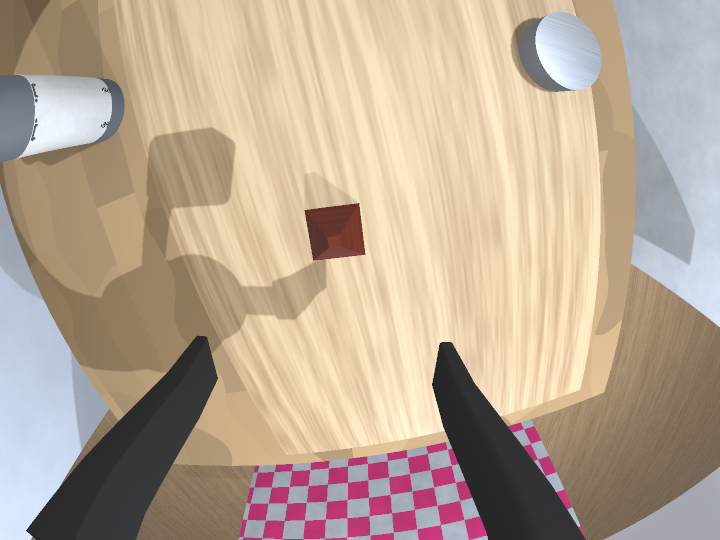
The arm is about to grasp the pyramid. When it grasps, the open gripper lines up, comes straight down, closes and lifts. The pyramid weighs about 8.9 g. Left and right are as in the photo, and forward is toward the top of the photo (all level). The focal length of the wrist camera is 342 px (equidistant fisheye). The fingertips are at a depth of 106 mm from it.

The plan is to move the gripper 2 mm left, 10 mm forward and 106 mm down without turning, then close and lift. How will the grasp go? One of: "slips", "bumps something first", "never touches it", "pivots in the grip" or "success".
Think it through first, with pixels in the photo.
Open fingertips: (271, 233) and (396, 235)
Their height above the table: 24 mm
Way in: clear.
Between the pads: nothing. They close 5 mm short of it.
Answer: never touches it
